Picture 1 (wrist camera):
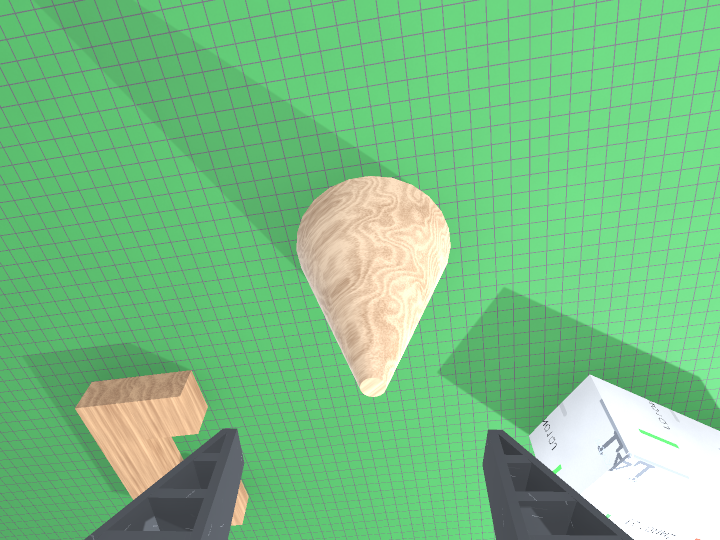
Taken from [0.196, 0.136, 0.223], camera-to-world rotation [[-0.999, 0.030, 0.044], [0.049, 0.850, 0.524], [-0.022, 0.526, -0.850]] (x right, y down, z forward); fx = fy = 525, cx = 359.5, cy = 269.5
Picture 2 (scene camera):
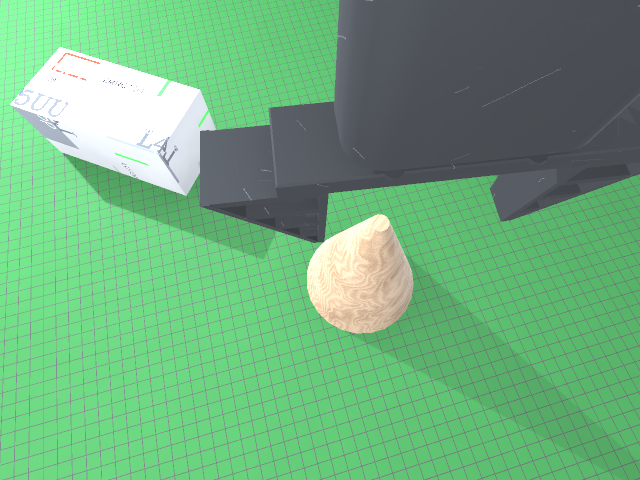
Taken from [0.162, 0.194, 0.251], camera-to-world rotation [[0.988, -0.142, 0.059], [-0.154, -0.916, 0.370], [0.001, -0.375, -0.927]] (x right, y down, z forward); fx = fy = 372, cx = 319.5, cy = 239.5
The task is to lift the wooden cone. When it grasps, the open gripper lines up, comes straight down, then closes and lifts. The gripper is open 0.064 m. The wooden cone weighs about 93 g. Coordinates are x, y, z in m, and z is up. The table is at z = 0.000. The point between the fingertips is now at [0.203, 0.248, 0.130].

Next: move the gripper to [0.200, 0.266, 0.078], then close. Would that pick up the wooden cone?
Yes
